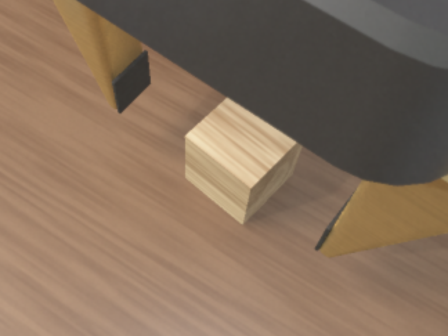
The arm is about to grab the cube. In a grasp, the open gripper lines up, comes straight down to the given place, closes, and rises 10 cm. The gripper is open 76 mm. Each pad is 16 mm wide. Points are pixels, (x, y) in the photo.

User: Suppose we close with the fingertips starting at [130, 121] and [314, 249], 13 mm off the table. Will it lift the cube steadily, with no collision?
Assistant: Yes
